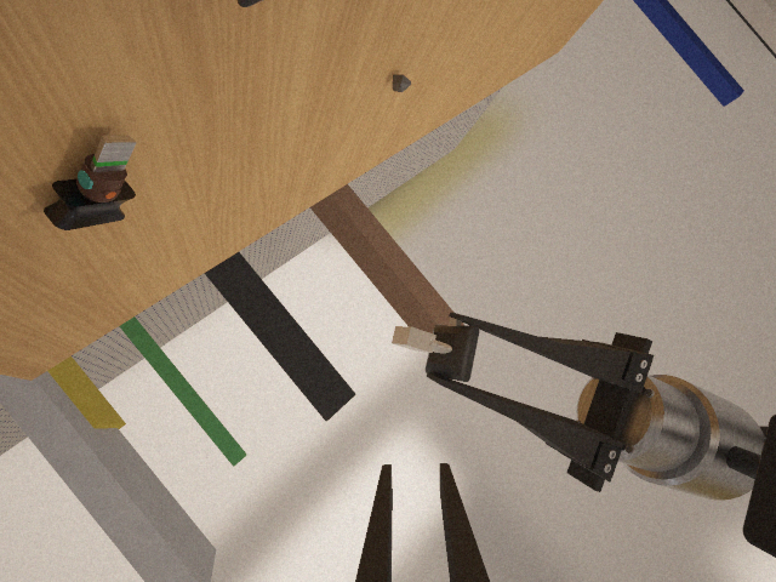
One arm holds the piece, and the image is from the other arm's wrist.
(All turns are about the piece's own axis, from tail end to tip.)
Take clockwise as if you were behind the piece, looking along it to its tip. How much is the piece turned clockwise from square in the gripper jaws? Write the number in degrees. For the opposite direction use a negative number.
+11

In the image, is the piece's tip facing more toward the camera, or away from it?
Toward
